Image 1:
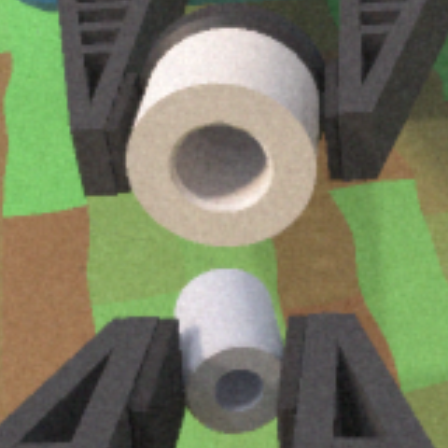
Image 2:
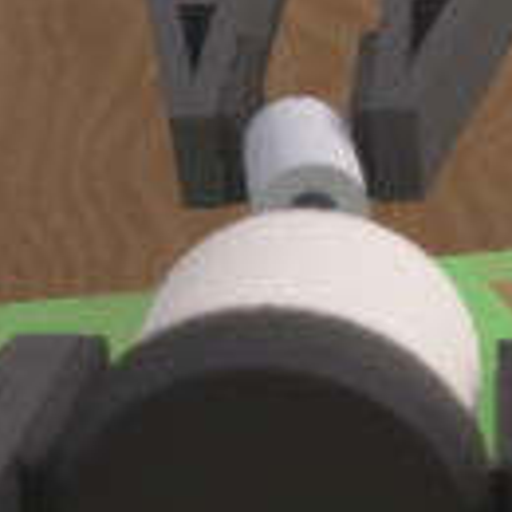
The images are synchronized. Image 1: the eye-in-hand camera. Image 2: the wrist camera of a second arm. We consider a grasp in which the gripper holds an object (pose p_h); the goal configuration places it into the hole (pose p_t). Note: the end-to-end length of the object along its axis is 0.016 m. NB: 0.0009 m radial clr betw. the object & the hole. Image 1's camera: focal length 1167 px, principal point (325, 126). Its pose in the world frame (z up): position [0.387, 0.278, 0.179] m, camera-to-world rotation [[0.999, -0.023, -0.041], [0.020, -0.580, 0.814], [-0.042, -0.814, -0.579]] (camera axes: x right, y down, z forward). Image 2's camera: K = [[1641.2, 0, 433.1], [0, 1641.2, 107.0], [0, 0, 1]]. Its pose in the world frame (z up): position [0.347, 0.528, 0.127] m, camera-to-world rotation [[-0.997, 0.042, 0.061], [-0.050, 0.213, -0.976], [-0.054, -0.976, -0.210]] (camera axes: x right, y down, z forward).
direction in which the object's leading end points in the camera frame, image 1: [-0.18, -0.37, 0.91]
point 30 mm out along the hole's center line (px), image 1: (194, 299)
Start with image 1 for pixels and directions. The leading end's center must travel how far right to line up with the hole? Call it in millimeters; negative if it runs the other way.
-3.6
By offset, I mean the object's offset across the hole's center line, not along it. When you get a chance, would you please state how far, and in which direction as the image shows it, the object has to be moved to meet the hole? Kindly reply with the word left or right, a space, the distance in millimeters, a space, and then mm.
left 3.6 mm
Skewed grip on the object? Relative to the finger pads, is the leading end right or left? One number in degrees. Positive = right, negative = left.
-12
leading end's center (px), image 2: (312, 214)
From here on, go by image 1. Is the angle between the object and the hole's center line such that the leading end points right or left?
left
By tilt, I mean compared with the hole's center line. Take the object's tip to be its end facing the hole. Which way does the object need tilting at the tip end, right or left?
Right
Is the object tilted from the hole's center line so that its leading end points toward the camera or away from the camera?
away
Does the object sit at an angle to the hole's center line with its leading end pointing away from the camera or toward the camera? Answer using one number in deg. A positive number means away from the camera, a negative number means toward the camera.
9
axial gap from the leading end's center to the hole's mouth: 32.0 mm
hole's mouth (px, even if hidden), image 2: (311, 367)
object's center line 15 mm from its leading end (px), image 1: (238, 386)
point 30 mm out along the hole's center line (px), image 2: (346, 218)
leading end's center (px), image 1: (223, 311)
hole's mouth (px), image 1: (221, 168)
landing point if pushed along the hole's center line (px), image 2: (265, 371)
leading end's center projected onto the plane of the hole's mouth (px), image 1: (247, 169)
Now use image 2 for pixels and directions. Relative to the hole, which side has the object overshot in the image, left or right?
Left
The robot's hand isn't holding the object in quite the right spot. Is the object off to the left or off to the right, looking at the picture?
It's off to the left.
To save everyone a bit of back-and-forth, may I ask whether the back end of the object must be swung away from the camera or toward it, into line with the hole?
Away
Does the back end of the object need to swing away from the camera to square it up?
Yes
